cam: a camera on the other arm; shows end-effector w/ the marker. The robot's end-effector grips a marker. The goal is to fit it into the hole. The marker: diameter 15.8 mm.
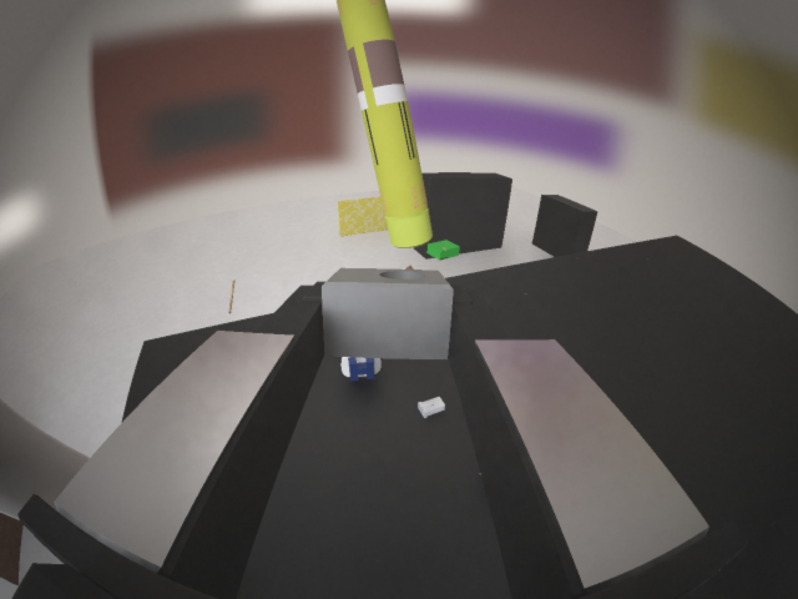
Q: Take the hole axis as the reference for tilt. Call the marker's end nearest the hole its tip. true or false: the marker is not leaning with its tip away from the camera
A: false
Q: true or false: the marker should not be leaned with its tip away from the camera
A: true
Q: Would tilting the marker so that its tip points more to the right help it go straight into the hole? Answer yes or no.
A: no
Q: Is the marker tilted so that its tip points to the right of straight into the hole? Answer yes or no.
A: yes
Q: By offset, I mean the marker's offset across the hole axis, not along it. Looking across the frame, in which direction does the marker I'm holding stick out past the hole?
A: To the right.
